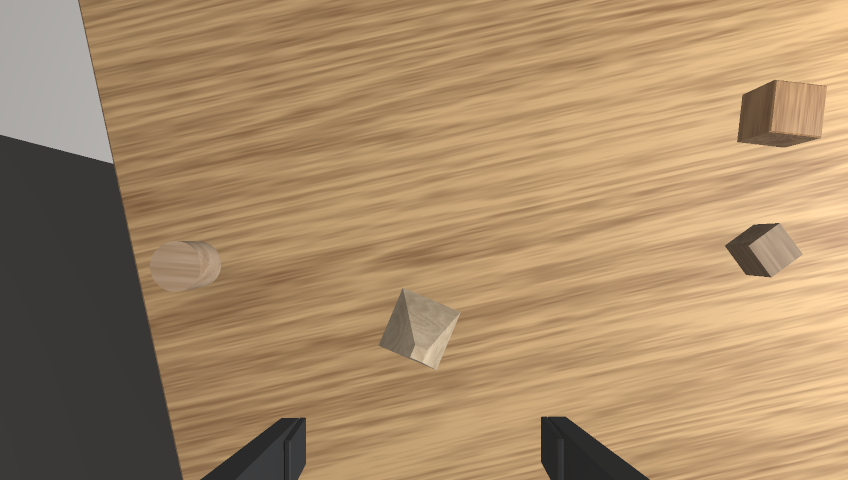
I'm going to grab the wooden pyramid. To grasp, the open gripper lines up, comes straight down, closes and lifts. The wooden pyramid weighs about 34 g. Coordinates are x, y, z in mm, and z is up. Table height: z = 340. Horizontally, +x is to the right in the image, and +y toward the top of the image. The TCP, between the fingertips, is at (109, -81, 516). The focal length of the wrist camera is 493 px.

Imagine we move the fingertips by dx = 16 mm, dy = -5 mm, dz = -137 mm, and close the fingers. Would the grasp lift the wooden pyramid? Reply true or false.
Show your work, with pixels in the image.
Open fingertips: (385, 359) and (512, 358)
Their height above the table: 39 mm
Way in: clear.
The fingers overlap it by 37 mm from their tips.
Width at the pads: 25 mm
Once gripped, the pads press on it about 15° from head-on.
Weight: about 34 g
Center of mass: (419, 334), 8 mm horizontally from the middle of where it's gripped
The pads can hold that.
Answer: true

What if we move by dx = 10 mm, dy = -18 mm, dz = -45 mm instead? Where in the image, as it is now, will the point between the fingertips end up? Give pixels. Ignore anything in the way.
(446, 440)

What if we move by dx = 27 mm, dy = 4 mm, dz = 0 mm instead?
(506, 428)

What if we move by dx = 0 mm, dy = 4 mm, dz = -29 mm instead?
(423, 401)

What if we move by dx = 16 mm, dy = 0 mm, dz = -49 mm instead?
(460, 394)

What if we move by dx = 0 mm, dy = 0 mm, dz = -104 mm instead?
(423, 363)

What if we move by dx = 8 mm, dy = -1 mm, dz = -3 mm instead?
(447, 439)

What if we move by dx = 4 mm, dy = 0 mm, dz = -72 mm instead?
(432, 380)
